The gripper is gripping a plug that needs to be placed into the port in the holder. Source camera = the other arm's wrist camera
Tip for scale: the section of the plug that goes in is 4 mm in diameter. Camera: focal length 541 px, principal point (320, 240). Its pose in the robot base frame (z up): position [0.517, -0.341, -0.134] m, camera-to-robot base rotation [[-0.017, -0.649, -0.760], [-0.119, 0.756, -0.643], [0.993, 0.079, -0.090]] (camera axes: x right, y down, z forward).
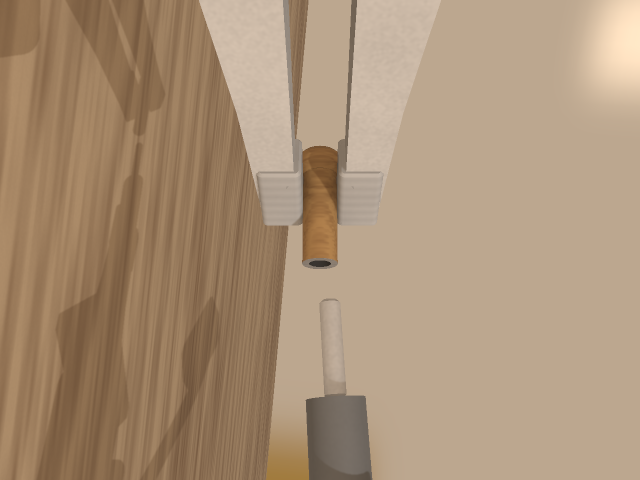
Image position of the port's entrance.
(320, 263)

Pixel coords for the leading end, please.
(329, 300)

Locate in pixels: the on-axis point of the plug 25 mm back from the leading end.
(338, 439)

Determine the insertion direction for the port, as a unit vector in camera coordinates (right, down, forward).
[0.00, -0.94, 0.35]

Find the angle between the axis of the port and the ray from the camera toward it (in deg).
72 degrees

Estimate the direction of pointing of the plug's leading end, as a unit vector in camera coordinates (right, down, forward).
[-0.05, -0.94, 0.35]

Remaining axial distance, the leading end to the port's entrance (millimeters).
7.2 mm

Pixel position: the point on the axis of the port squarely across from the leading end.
(320, 299)

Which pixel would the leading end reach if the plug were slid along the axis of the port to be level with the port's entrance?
(329, 264)

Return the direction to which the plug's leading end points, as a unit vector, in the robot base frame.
[0.34, -0.93, -0.16]

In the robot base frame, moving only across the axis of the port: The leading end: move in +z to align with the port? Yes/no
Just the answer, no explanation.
No

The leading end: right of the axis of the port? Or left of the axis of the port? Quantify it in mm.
Right, 1.8 mm

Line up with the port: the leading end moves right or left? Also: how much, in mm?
Left, 1.8 mm

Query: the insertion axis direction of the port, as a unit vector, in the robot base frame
[0.34, -0.93, -0.11]

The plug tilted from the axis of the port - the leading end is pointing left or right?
Left
